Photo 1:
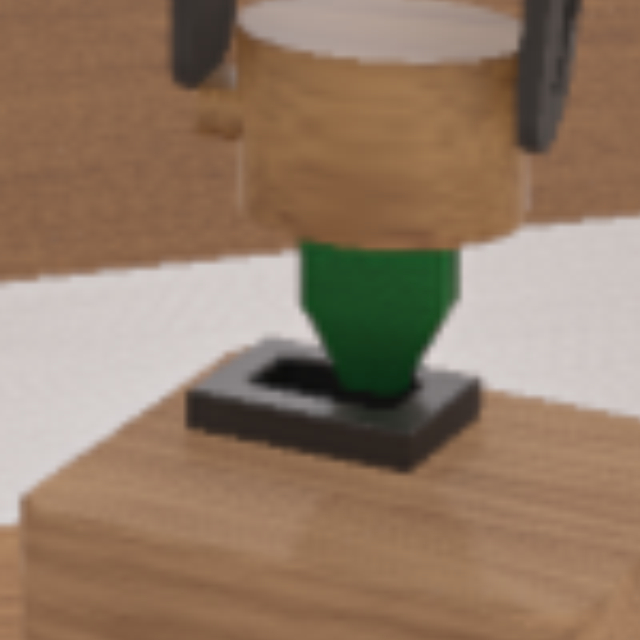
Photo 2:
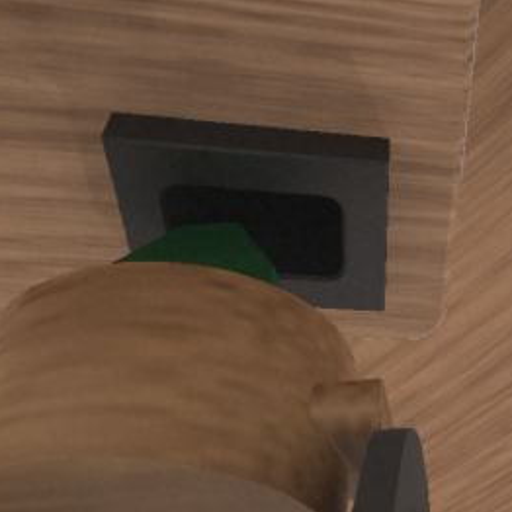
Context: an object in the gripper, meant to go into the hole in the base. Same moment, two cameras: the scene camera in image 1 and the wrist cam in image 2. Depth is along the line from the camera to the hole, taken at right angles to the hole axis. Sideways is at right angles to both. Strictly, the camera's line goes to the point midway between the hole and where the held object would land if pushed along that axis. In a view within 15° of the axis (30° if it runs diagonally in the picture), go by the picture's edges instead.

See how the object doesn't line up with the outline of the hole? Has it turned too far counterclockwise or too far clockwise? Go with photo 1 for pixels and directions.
counterclockwise
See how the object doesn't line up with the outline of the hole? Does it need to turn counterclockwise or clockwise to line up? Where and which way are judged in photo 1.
clockwise
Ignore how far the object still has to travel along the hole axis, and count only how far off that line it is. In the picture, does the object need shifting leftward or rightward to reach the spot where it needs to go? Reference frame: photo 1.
It needs shifting leftward.
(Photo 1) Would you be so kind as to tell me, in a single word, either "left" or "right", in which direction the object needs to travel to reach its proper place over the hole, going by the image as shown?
left
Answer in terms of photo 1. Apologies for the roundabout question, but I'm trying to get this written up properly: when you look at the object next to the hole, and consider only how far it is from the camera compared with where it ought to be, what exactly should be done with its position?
Move it farther from the camera
